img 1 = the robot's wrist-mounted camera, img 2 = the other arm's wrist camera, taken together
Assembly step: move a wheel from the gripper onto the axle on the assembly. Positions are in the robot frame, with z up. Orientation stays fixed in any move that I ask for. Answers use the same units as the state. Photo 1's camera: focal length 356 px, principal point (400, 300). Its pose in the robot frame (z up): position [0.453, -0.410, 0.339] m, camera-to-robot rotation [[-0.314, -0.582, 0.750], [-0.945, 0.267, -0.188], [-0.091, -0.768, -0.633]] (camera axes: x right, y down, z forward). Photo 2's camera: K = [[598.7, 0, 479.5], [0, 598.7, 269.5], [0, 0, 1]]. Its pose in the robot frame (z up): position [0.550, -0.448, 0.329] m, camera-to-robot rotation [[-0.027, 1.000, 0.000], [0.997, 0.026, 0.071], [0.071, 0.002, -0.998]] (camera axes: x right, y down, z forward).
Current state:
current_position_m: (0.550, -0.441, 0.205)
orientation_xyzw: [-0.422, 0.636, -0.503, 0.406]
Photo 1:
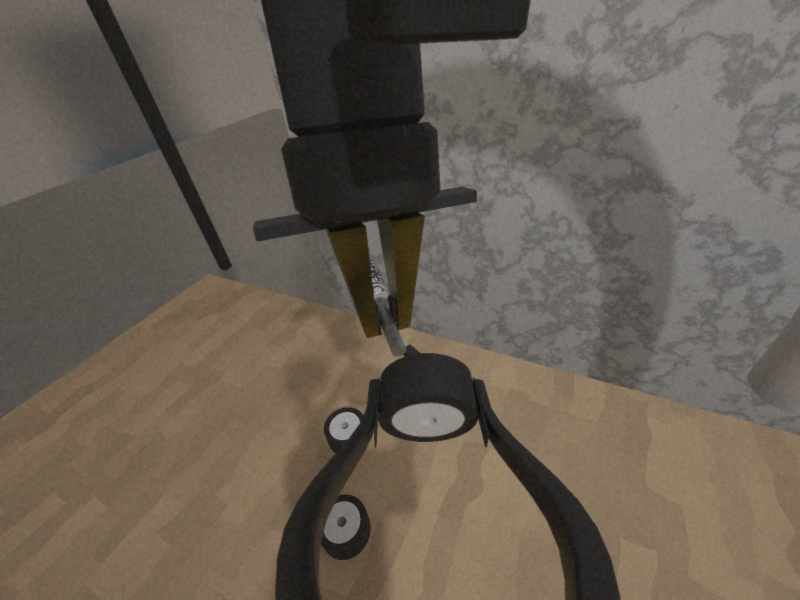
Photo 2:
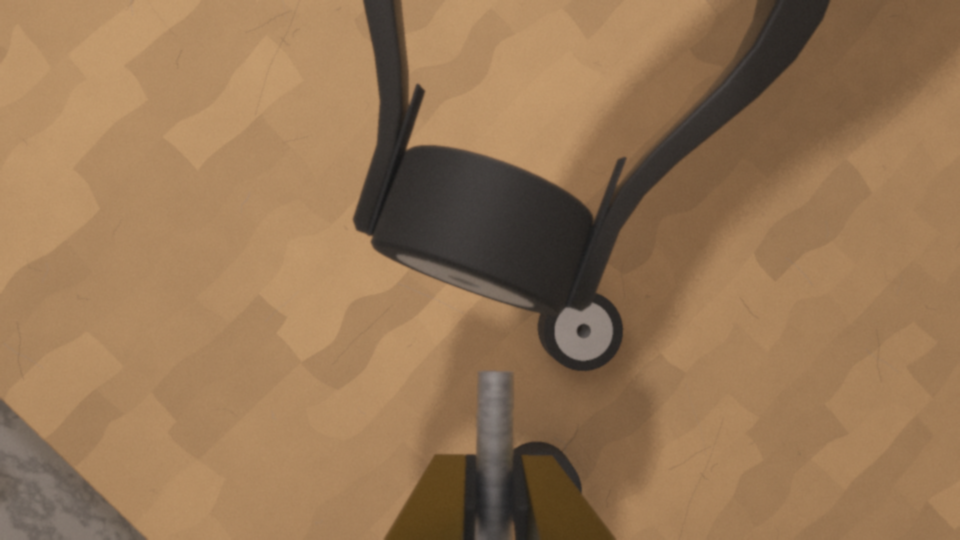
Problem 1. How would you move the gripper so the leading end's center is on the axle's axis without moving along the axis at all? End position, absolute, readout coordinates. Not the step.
(0.550, -0.434, 0.206)
